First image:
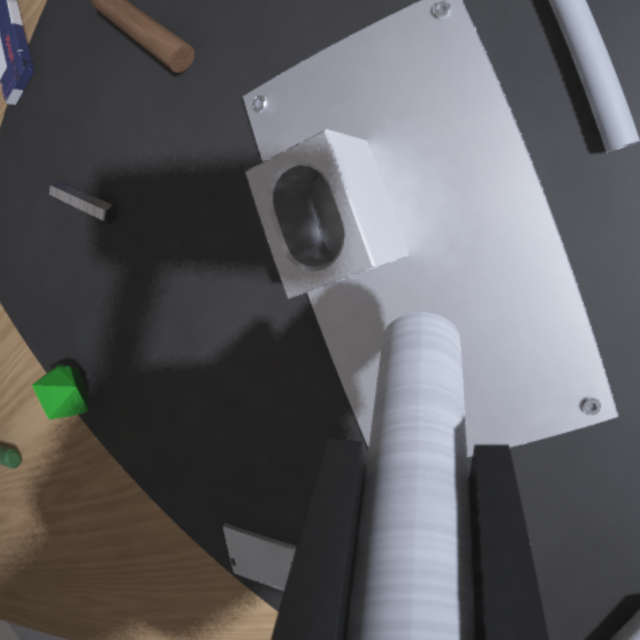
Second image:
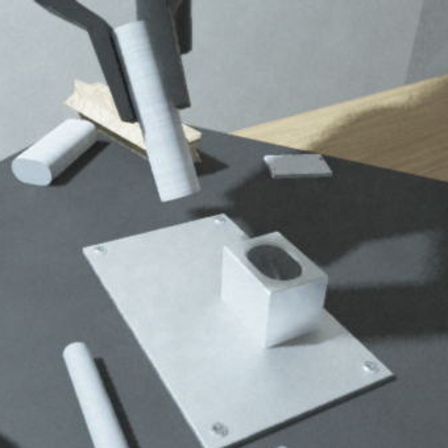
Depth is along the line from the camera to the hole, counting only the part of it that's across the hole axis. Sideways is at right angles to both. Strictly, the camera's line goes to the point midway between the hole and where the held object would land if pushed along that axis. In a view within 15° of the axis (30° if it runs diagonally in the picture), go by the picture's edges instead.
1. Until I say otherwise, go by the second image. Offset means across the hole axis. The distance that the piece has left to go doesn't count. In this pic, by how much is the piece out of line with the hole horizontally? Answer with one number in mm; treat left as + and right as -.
+32.9 mm
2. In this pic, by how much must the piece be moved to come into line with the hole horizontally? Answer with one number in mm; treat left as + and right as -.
-32.9 mm
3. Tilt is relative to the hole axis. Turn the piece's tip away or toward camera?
away
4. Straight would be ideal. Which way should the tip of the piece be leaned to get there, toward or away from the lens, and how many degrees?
Away from the lens, 23°
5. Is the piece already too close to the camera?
No
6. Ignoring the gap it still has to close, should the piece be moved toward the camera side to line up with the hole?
Yes
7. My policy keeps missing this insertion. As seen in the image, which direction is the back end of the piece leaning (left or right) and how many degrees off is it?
Left, 17 degrees
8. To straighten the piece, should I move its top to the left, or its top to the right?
Top to the right
